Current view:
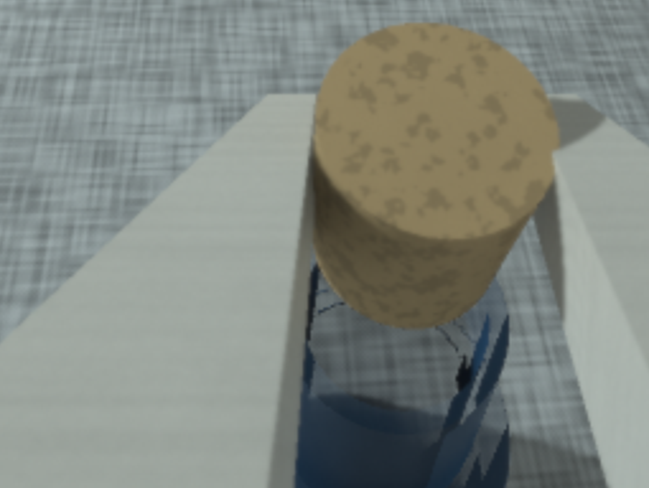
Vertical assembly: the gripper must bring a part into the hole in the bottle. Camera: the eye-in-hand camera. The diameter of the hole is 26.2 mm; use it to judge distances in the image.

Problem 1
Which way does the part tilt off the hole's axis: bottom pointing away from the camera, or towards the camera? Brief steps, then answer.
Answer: Bottom at x=405, y=231
20 mm back along its center line: x=430, y=146
If it were straight, that would be at x=429, y=132
The difference has a component of 12.9 px towards the camera
At about 7.18 px/mm, that's 12.9 / 7.18 = 1.8 mm
Its tail end leans asin(1.8 / 20) = 5° that way, so its bottom points away from the camera
Answer: away

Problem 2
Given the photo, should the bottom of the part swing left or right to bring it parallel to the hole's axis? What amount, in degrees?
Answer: right, 2 deg

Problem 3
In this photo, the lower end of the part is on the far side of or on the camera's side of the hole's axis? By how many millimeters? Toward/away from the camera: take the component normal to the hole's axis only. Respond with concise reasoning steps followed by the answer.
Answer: Bottom at x=405, y=231, hole at x=396, y=310
Gap along the axis ≈ 19.6 mm
Pushed straight in, it lands at x=387, y=310
Its miss has a component of 2.7 px towards the camera
Scale that way ≈ 6.92 px/mm
Offset = 2.7 / 6.92 = 0.4 mm
Answer: camera's side, 0.4 mm

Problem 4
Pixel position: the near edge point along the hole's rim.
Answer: x=373, y=406

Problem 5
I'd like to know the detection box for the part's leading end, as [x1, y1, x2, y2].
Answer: [311, 146, 498, 329]

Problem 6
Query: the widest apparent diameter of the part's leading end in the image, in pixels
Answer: 193 px

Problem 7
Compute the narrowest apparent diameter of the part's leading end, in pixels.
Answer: 176 px

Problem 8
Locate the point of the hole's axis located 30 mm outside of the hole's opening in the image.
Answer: x=427, y=182

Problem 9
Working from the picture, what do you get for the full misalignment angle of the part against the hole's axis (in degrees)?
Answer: 5 deg
